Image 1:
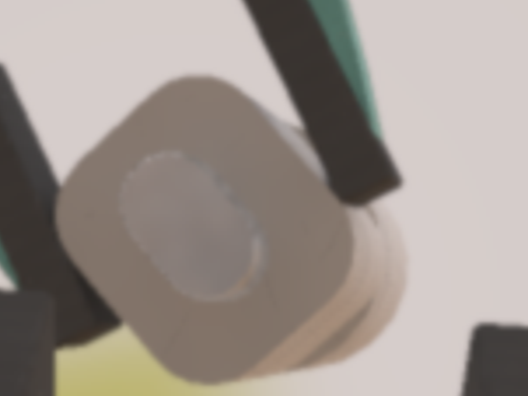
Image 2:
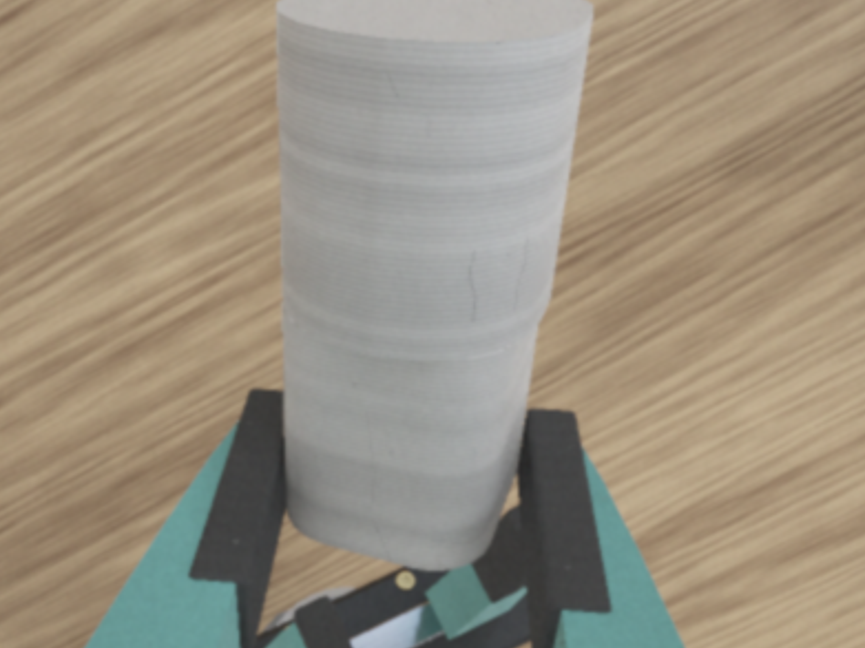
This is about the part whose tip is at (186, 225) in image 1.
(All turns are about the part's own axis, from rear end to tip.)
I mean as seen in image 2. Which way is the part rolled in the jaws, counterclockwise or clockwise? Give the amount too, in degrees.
Clockwise, 15°

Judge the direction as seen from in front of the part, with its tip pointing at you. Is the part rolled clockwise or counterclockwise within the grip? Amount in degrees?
Counterclockwise, 15°

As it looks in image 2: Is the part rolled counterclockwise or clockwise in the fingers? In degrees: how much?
Clockwise, 15°

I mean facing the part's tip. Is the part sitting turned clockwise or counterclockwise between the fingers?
Counterclockwise
